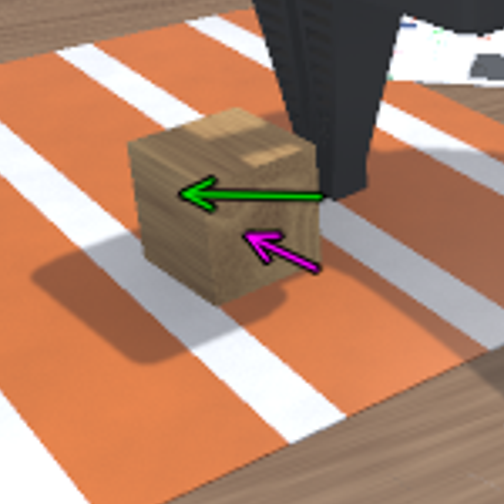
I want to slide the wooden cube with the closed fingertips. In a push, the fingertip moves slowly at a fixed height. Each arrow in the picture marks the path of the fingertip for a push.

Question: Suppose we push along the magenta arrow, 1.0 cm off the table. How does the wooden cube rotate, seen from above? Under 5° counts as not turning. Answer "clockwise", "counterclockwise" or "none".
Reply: none
